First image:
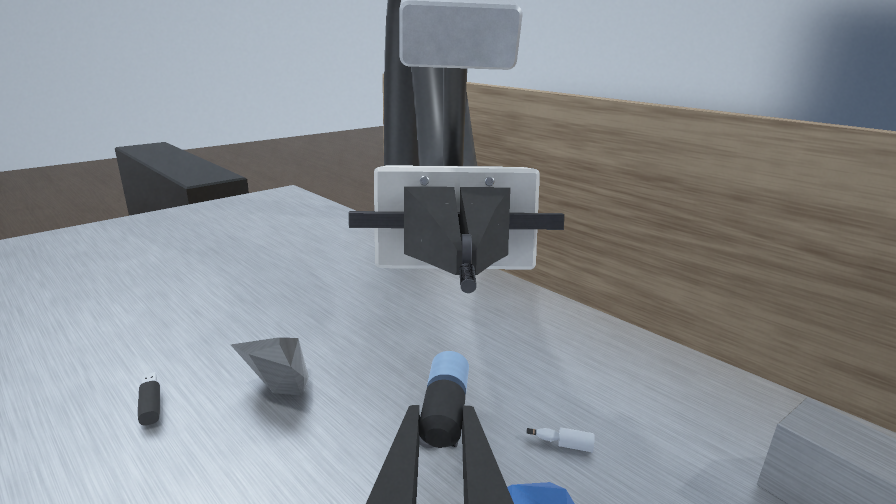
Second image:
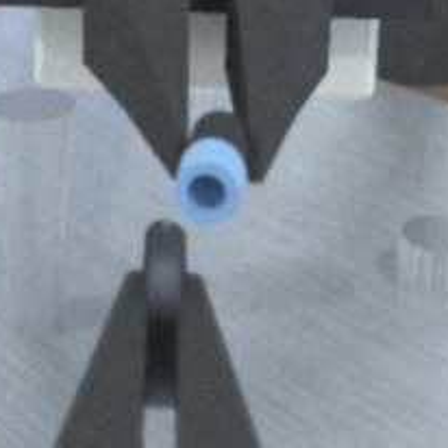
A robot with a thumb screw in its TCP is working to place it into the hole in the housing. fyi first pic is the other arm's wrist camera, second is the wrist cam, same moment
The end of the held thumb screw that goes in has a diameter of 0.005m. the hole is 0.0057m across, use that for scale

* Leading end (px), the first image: (468, 286)
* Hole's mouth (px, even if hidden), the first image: (450, 366)
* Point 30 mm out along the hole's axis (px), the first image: (461, 303)
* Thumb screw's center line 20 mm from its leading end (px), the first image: (465, 257)
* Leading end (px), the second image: (165, 237)
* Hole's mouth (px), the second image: (206, 193)
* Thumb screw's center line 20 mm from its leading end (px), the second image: (162, 332)
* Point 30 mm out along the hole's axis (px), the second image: (180, 297)
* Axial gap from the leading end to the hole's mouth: 29.0 mm
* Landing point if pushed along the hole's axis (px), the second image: (193, 147)
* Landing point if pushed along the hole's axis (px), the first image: (459, 345)
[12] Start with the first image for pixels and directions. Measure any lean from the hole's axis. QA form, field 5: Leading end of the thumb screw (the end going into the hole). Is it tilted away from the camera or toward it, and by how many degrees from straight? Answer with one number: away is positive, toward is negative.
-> -2°
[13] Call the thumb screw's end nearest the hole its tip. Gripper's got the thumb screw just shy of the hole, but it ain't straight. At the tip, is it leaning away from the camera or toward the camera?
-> Toward
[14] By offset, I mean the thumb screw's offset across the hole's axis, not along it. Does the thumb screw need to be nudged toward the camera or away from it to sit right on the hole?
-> Away from it
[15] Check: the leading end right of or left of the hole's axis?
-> Right
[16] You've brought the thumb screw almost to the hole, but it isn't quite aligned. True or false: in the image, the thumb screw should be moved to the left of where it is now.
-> True
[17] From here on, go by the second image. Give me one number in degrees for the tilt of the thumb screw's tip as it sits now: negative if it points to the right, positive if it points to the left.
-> +7°
